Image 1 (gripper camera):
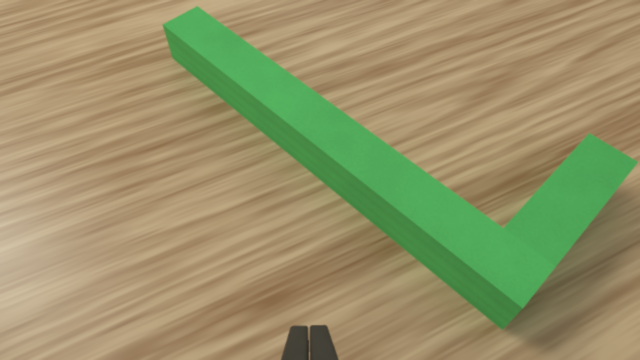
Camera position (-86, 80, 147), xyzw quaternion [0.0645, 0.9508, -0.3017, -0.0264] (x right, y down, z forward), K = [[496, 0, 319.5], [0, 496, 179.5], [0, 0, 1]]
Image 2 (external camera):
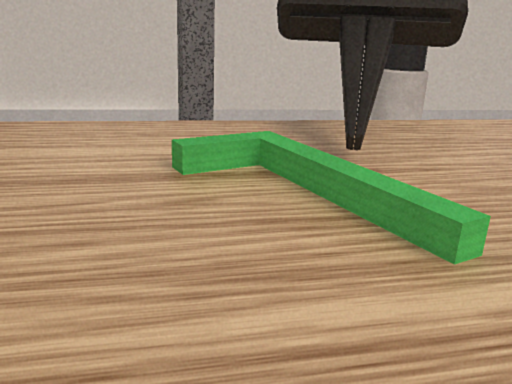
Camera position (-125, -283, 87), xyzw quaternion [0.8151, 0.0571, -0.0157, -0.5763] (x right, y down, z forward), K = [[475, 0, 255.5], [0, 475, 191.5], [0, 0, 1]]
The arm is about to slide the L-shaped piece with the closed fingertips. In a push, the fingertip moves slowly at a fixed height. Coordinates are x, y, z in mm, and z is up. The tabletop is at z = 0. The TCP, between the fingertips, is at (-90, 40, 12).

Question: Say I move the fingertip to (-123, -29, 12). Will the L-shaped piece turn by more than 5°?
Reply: No

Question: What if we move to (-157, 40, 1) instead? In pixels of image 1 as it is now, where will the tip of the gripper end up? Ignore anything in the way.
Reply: (531, 329)
